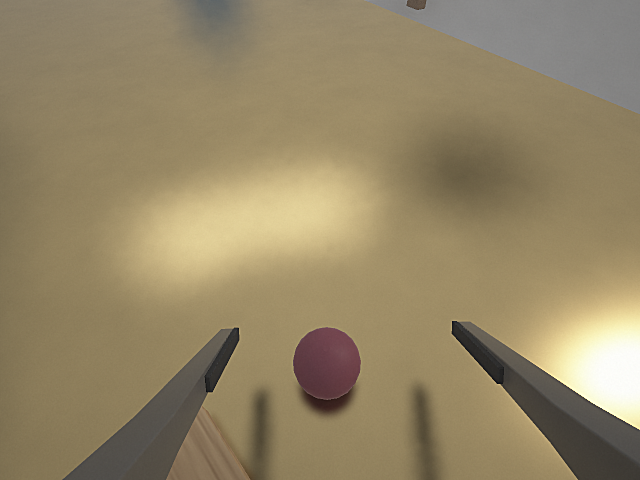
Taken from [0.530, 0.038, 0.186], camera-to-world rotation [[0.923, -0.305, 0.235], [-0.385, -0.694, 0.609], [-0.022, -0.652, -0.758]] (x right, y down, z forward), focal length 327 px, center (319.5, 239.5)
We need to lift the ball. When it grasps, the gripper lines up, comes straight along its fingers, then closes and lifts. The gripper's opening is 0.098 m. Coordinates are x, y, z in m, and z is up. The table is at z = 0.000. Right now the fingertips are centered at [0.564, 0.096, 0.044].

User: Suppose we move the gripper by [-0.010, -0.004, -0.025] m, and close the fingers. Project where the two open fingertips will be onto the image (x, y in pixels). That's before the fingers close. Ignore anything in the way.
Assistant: [232, 368] and [426, 362]

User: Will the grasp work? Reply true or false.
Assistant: true

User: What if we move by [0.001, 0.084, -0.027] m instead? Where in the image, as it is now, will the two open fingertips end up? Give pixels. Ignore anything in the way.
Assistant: [220, 243] and [364, 238]

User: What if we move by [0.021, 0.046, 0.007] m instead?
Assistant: [254, 241] and [433, 235]

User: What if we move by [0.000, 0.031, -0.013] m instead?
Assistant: [231, 294] and [409, 289]

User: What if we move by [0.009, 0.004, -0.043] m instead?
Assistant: [269, 354] and [439, 349]

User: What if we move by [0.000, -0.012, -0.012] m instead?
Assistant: [250, 366] and [460, 360]

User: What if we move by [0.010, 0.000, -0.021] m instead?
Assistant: [267, 343] and [456, 337]
